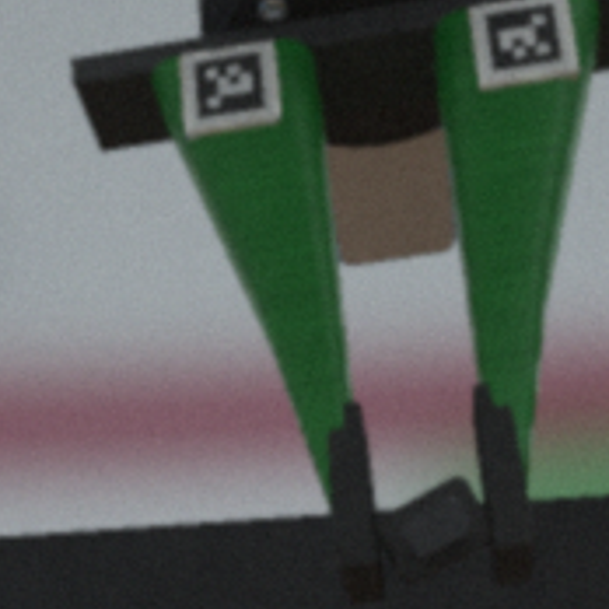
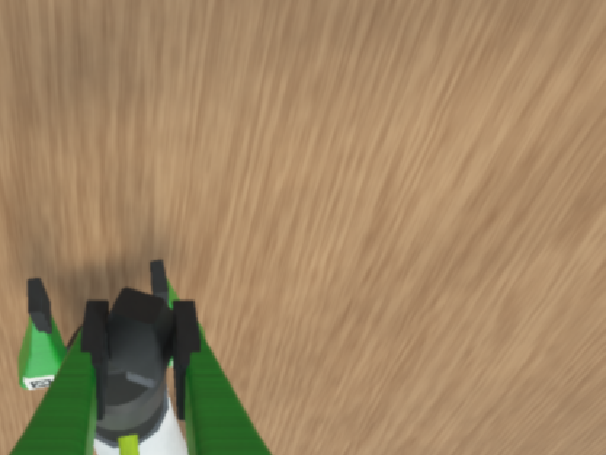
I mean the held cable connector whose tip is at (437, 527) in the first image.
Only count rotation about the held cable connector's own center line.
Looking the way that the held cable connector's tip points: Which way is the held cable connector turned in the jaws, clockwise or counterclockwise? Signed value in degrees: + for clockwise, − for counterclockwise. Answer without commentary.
21
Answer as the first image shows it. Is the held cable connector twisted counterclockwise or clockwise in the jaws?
Counterclockwise
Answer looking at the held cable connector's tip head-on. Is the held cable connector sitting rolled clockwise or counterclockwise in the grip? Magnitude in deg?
21° counterclockwise
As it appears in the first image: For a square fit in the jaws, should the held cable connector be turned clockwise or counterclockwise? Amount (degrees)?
21° clockwise
